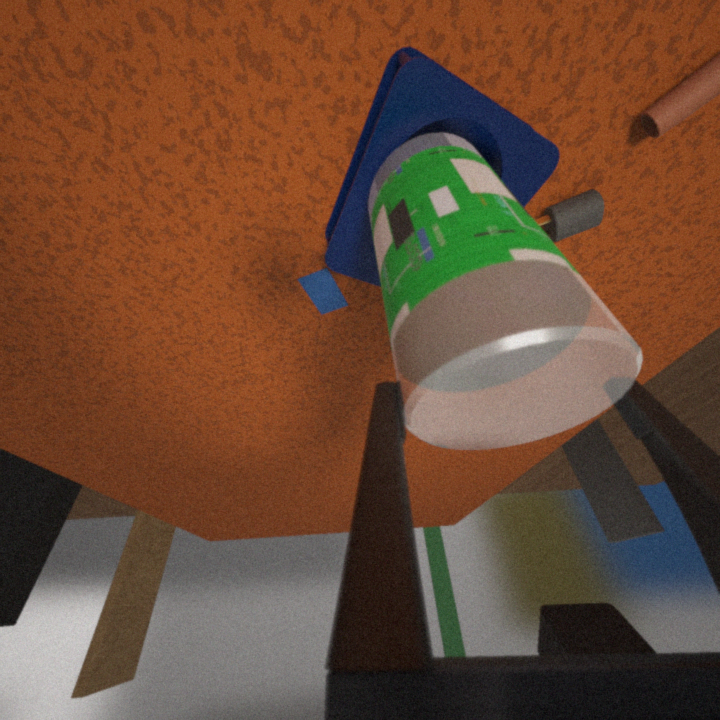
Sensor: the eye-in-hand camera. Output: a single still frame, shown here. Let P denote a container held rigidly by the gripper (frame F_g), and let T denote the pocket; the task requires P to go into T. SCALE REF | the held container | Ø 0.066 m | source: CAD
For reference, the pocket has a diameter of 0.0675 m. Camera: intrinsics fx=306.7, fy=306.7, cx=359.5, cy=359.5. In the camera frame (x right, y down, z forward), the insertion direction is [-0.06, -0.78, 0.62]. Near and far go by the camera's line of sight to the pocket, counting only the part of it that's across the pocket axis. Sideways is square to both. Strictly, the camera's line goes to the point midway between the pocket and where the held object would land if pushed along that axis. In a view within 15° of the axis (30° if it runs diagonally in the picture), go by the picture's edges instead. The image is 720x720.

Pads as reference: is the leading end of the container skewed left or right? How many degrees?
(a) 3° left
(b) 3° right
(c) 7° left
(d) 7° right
a
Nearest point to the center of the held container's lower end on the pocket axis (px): (441, 193)
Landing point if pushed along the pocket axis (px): (424, 198)
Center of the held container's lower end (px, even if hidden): (425, 200)
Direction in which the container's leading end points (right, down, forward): [-0.06, -0.78, 0.62]
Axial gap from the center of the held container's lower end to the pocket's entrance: 2.3 mm
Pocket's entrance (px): (440, 191)
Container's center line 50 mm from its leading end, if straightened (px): (446, 249)
